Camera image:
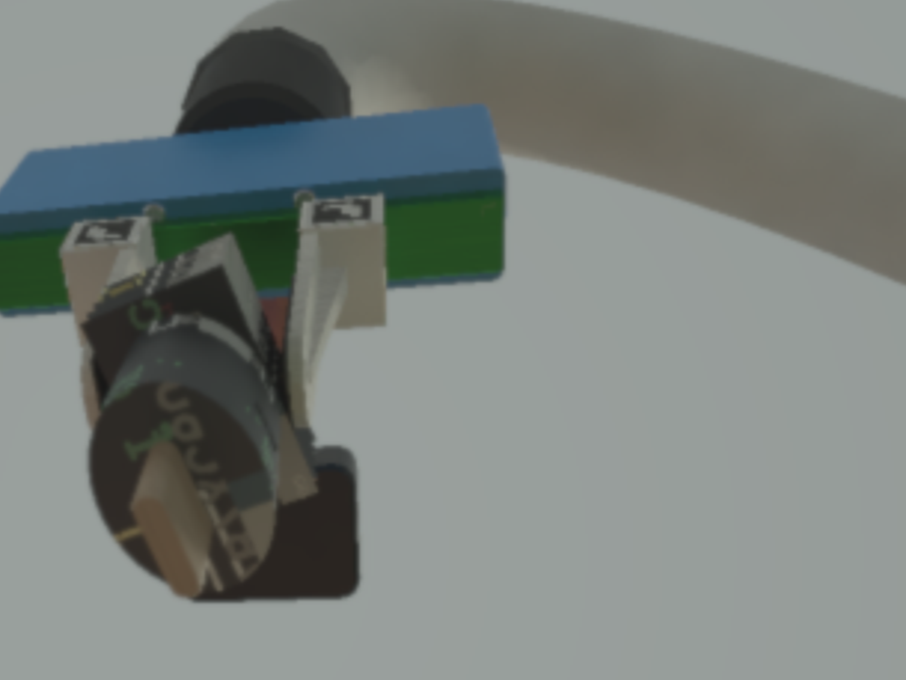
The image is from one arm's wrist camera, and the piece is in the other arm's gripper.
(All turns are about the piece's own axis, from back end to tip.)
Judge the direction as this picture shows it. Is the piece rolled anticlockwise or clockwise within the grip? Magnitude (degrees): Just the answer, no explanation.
Anticlockwise, 17°
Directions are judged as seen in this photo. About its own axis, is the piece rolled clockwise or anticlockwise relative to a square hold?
Anticlockwise
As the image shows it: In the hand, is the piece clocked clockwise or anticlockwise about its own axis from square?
Anticlockwise
